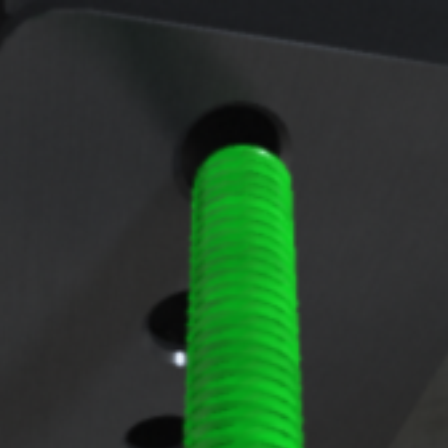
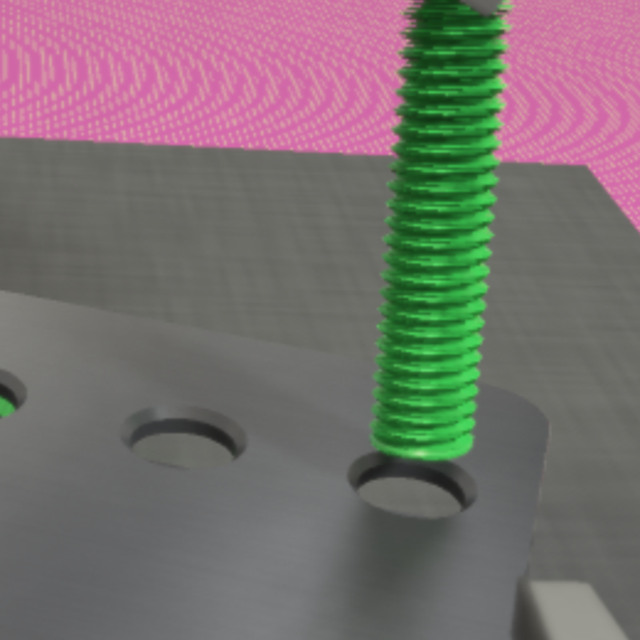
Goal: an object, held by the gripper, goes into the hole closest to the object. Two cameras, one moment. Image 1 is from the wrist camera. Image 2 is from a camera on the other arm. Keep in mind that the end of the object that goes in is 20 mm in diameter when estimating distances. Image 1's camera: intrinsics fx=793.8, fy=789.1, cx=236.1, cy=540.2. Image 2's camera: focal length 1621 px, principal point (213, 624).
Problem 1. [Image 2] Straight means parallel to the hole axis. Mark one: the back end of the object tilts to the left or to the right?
left
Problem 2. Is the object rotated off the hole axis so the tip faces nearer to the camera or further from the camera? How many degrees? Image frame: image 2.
Nearer, 11 degrees
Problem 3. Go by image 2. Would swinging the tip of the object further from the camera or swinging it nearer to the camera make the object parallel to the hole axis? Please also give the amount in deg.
Further, 11 degrees
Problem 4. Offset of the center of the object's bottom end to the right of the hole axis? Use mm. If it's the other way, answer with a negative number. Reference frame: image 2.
0.1
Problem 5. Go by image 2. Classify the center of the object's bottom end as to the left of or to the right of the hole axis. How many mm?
Right, 0.1 mm
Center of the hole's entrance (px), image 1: (232, 161)
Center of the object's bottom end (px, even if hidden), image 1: (242, 186)
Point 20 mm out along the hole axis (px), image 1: (253, 223)
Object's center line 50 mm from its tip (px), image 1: (243, 384)
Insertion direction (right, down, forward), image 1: [-0.20, -0.84, 0.50]
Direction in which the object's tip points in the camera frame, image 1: [0.00, -0.89, 0.46]
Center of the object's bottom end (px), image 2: (420, 445)
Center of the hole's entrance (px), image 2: (412, 482)
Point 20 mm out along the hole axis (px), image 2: (429, 390)
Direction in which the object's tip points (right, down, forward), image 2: [-0.03, 0.91, 0.41]
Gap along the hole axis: 8.5 mm
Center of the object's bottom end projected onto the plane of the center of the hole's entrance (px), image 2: (413, 483)
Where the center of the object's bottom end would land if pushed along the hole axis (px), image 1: (233, 161)
